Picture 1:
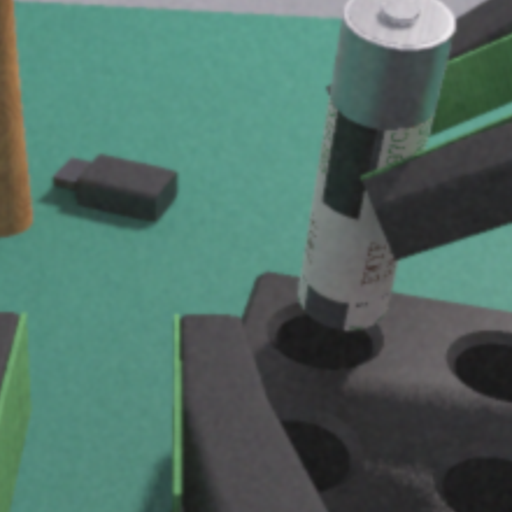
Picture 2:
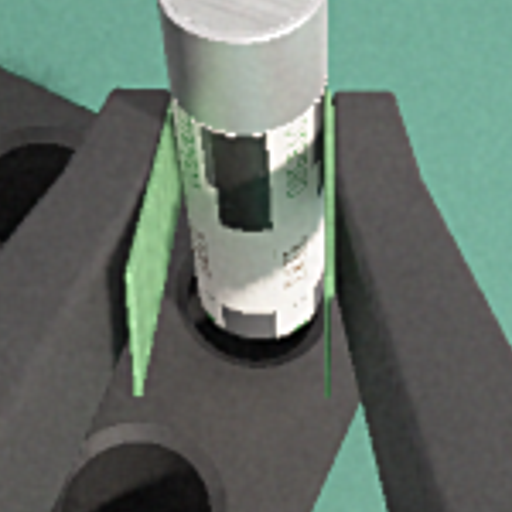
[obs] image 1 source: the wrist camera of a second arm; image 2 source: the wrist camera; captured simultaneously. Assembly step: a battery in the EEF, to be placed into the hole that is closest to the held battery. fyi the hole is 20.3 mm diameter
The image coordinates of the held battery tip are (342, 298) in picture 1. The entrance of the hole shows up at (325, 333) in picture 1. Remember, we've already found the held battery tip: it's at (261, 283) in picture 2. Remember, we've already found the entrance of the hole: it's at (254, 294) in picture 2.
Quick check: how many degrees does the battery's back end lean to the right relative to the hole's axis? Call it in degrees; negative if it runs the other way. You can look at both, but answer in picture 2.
-11
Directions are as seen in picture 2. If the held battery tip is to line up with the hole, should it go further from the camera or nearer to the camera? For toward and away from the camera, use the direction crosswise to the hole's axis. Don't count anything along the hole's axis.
Further
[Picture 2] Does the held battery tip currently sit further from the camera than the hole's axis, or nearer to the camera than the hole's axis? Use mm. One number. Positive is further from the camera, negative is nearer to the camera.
-2.6
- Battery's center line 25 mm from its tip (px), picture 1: (361, 203)
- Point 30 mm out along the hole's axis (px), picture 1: (342, 206)
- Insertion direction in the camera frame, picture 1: [-0.04, 0.82, 0.58]
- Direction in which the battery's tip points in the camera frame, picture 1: [-0.05, 0.69, 0.72]
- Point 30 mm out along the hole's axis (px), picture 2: (288, 192)
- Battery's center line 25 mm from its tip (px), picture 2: (255, 187)
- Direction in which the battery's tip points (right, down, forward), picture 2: [-0.02, 0.61, 0.79]
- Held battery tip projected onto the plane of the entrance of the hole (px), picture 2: (252, 309)
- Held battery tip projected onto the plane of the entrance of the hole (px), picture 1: (337, 333)
